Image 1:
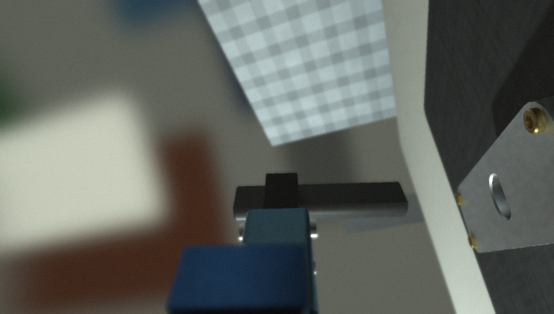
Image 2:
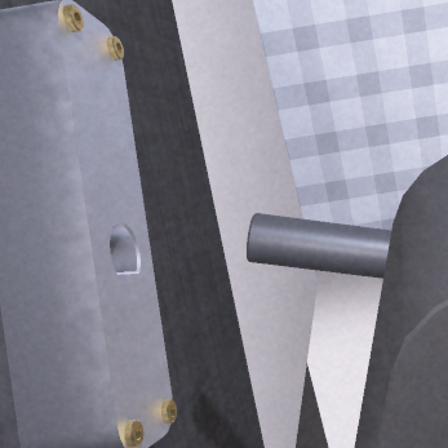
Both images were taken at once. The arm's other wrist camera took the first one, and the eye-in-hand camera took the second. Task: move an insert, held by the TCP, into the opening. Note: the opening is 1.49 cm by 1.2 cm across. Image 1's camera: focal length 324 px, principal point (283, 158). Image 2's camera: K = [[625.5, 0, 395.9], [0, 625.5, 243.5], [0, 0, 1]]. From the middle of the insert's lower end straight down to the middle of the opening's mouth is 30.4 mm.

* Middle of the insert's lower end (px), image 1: (402, 199)
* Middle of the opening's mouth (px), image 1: (499, 196)
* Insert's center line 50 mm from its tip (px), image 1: (265, 202)
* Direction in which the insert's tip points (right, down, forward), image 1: [1.00, -0.03, -0.03]
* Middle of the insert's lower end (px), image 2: (251, 238)
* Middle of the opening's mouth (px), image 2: (125, 253)
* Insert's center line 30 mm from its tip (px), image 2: (366, 252)
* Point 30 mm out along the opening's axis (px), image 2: (244, 234)
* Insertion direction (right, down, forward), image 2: [-0.99, 0.16, 0.02]
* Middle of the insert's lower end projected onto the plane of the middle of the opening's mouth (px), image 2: (134, 256)
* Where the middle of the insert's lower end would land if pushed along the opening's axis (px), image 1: (495, 182)

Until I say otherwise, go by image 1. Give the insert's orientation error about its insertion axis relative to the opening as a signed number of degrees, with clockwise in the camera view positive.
-33.9°

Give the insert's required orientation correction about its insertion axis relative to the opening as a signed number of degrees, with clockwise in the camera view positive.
33.9°

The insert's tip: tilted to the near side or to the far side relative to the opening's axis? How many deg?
Far side, 15.1°

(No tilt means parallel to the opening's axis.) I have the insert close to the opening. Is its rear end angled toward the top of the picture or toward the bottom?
Top
